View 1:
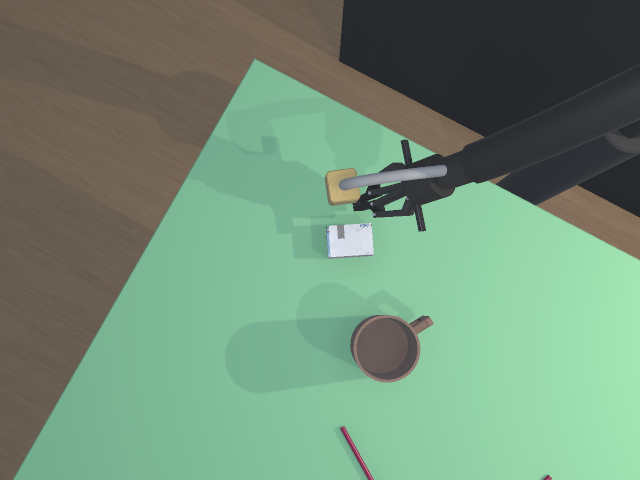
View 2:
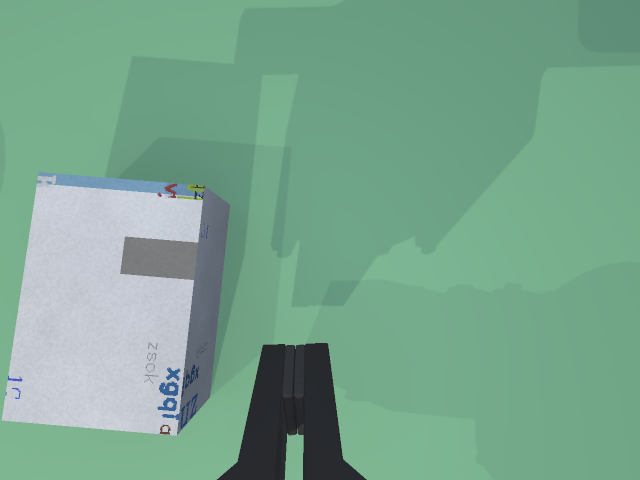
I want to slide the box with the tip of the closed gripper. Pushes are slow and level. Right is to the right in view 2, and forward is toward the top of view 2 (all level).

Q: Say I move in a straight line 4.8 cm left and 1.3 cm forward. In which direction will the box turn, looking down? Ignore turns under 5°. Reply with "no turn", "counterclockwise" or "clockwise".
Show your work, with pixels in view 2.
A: The push goes from (297, 364) to (126, 317).
In view 2, it goes mostly left.
The center of mass is at (133, 296). Projected to the push's height, it's at (124, 297).
The push's line passes below the center of mass.
Pushing left, below the center of mass, turns it clockwise.
Answer: clockwise

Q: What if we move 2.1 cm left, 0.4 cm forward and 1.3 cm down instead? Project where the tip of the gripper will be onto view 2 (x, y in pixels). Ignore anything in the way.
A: (233, 341)

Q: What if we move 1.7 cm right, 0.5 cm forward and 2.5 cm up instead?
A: (372, 368)

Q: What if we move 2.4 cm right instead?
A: (382, 364)

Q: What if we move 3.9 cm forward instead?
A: (297, 226)
